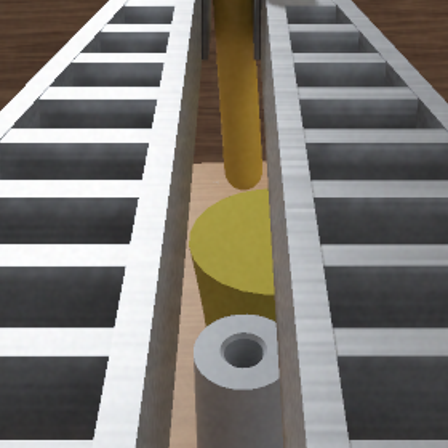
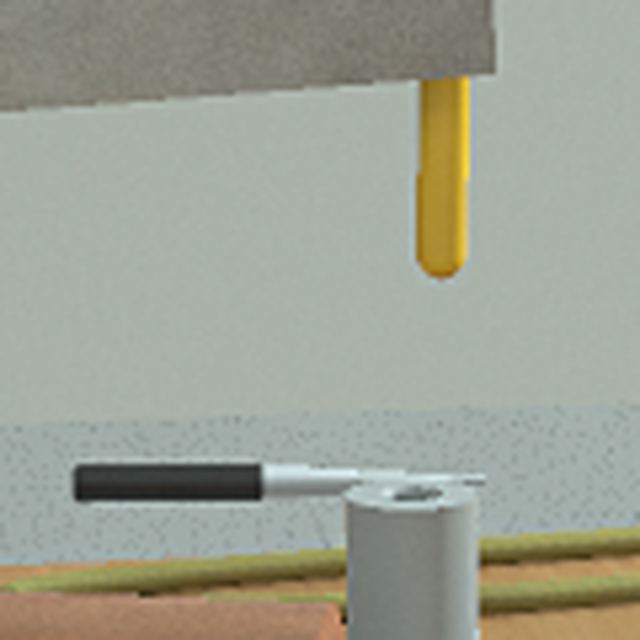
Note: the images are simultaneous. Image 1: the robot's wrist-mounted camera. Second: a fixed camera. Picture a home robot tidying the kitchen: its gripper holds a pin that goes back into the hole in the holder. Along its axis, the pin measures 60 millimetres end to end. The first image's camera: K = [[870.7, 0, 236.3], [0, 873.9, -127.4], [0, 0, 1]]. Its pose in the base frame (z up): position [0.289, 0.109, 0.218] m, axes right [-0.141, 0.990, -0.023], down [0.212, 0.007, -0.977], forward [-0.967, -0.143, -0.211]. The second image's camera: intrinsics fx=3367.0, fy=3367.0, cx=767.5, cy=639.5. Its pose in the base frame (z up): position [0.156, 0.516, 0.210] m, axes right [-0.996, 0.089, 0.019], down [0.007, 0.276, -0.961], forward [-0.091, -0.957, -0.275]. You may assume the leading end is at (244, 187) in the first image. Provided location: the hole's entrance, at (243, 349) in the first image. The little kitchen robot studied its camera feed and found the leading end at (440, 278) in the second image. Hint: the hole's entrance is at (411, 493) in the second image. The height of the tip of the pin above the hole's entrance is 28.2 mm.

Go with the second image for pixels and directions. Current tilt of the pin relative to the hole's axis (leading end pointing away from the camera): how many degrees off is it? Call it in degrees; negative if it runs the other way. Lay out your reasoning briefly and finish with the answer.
If it were straight, the pin would be seen about 80° from end-on
It's seen about 83° from end-on
Its top leans 83 - 80 = 3° further from the camera, so its leading end points nearer to the camera
Answer: -3
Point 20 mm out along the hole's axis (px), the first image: (241, 245)
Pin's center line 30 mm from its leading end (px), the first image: (233, 16)
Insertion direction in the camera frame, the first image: [0.02, 0.98, 0.21]
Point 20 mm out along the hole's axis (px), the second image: (409, 341)
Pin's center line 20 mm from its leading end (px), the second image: (443, 120)
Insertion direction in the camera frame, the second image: [-0.02, 0.96, 0.28]
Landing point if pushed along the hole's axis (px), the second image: (442, 494)
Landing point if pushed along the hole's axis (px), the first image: (248, 333)
